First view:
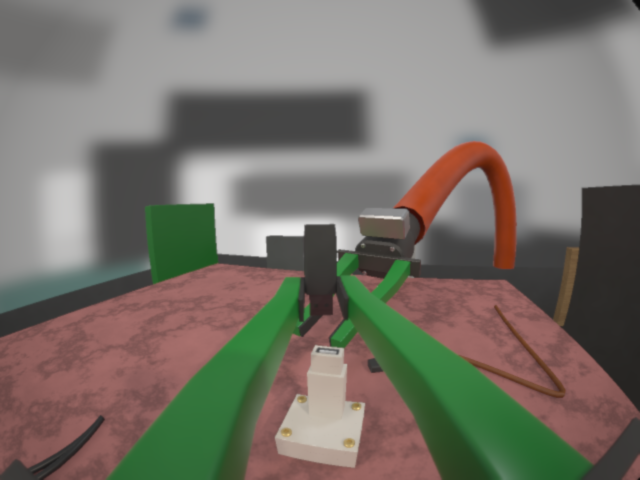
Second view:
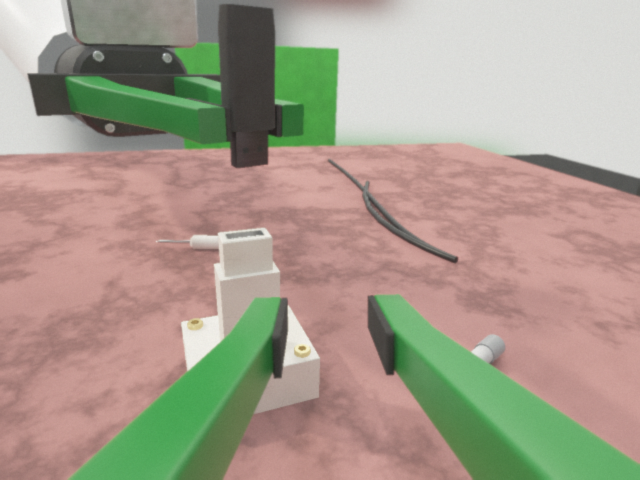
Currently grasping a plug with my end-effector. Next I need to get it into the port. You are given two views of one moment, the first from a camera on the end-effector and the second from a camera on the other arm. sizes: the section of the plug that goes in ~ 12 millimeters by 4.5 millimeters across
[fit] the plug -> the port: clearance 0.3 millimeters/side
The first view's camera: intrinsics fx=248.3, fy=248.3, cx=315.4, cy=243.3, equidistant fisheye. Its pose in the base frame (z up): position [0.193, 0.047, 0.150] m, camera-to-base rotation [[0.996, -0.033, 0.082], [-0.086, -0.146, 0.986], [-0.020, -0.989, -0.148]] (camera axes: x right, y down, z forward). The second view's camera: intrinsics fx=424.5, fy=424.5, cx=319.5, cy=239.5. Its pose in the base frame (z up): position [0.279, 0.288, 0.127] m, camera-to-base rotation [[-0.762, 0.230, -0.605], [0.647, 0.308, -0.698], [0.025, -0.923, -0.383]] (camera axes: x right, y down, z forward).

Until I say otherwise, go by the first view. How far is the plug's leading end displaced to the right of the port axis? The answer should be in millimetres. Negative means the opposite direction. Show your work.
Tip at (321, 314), port at (327, 351)
Gap along the axis ≈ 24.0 mm
Pushed straight in, it lands at (321, 351)
Its miss has a component of 6.0 px left
Scale that way ≈ 1.78 px/mm
Offset = 6.0 / 1.78 = 3.4 mm
So: -3.4
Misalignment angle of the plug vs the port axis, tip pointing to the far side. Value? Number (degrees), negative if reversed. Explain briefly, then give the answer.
If it were straight, the plug would be seen about 65° from end-on
It's seen about 67° from end-on
Its rear end leans 67 - 65 = 2° to the far side, so its tip points to the near side
So: -2
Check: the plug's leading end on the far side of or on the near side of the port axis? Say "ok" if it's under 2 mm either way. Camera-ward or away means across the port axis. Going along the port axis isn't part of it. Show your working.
The first view: tip at (321, 314), port at (327, 351)
The second view: tip at (250, 165), port at (244, 234)
Let g be the gap along the axis, d the offset away from the first view's camera, and s the offset to the right in the first view
s ≈ -3.4 mm
In the first view it looks 19.5 mm out along the axis: 0.84 g + 0.55 d + 0.01 s = 19.5
In the second view it looks 23.1 mm out along the axis: 0.93 g - 0.34 d - 0.15 s = 23.1
Solving: g = 23.9 mm, d = -1.0 mm
So: ok
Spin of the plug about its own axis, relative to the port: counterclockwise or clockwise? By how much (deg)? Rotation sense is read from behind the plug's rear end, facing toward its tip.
counterclockwise, 16 degrees
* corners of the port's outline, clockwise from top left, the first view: (317, 347), (339, 349), (338, 354), (315, 352)
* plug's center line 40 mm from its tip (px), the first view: (319, 237)
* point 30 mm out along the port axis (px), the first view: (327, 302)
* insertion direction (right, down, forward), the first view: [0.02, 0.99, 0.15]
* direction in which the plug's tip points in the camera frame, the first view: [0.02, 0.99, 0.11]
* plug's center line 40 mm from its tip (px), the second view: (247, 32)
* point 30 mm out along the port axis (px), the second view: (241, 148)
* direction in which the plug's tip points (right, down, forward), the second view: [-0.05, 0.91, 0.41]
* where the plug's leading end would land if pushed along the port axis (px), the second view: (252, 232)
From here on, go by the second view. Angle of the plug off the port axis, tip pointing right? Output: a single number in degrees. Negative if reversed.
-1
